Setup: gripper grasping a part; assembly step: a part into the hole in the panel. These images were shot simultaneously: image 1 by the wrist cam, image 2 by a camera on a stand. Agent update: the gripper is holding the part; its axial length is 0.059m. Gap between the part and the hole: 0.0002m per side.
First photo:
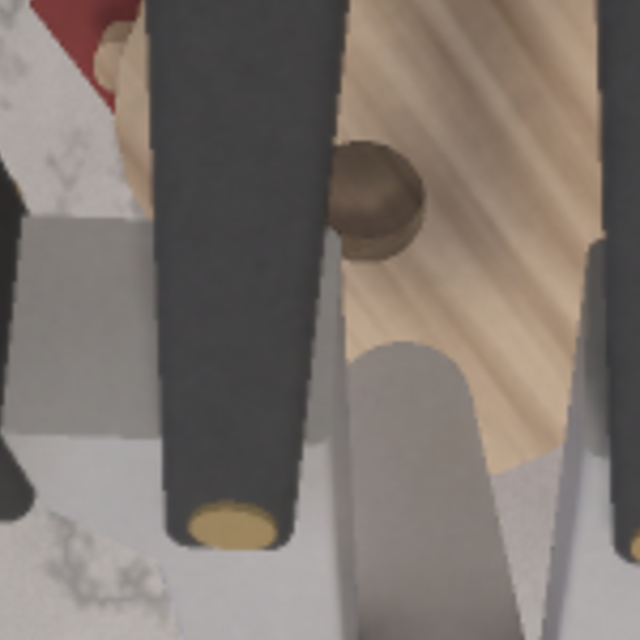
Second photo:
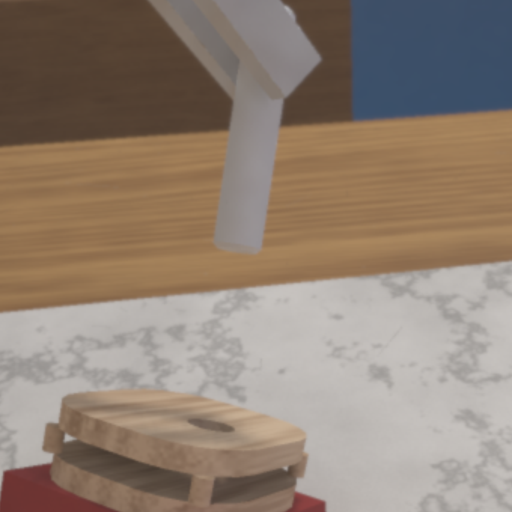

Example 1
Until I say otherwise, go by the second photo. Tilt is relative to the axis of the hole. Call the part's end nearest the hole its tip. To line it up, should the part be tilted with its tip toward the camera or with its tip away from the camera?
Tilt it 6° with its tip away from the camera.
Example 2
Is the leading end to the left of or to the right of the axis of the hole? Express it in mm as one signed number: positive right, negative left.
-2.1
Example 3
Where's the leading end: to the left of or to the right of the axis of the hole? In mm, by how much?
left, 2.1 mm
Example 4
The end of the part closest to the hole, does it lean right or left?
It leans right.
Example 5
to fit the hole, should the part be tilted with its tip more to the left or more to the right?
left
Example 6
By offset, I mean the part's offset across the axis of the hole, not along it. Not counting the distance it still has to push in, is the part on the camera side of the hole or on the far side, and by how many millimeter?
On the far side, 4.7 mm.
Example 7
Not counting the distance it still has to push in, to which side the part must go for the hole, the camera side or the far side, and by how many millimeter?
To the camera side, 4.7 mm.
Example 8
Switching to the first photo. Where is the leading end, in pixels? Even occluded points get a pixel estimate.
(400, 403)
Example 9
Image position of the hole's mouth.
(363, 202)
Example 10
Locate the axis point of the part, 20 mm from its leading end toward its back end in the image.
(419, 515)
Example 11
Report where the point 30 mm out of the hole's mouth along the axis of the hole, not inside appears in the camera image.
(348, 329)
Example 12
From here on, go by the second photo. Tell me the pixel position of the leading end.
(236, 250)
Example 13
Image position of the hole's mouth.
(211, 425)
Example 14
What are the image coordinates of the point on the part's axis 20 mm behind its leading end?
(248, 170)
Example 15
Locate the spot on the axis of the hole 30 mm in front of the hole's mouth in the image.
(233, 310)
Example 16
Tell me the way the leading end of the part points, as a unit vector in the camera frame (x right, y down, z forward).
[-0.15, 0.98, 0.09]
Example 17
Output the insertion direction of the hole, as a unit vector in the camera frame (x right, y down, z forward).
[-0.20, 0.96, 0.18]
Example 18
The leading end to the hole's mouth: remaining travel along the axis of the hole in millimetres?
44.5 mm
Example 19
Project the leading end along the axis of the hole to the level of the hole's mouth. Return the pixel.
(204, 420)
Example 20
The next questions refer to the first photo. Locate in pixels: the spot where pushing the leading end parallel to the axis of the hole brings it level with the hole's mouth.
(415, 204)
